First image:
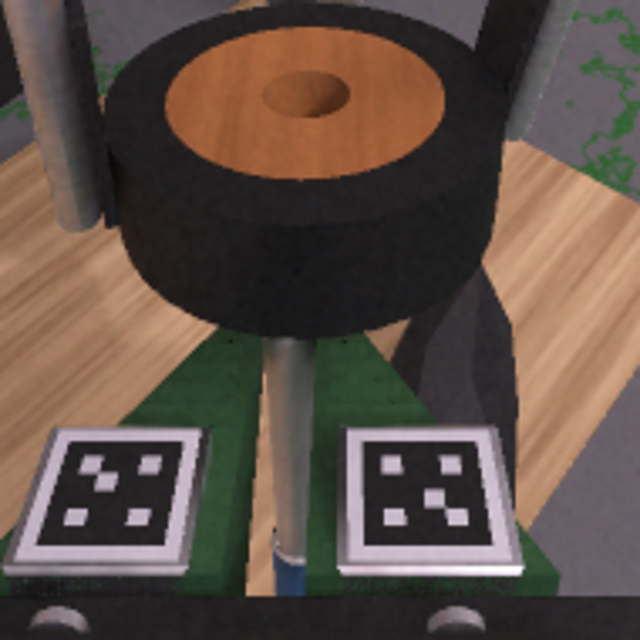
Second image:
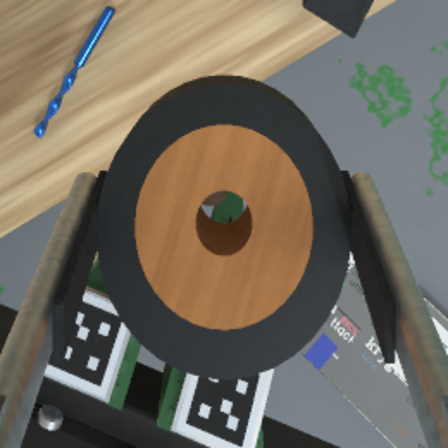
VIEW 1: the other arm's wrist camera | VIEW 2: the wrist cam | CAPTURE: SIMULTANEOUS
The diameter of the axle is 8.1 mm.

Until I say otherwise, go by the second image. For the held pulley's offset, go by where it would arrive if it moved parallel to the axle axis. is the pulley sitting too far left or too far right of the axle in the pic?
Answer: too far right
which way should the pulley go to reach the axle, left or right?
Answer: left
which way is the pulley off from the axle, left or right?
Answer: right
